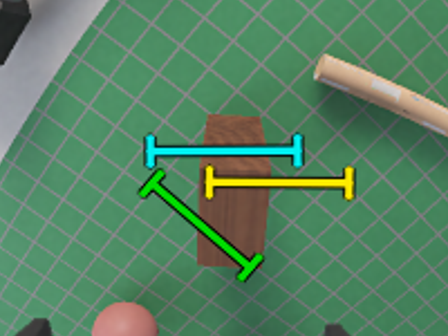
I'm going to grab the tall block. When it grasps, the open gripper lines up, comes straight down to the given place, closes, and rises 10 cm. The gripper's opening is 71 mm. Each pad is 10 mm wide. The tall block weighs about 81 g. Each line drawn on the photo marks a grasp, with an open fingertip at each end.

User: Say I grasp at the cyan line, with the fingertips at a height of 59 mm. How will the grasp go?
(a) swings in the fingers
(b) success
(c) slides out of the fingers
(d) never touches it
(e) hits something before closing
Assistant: b
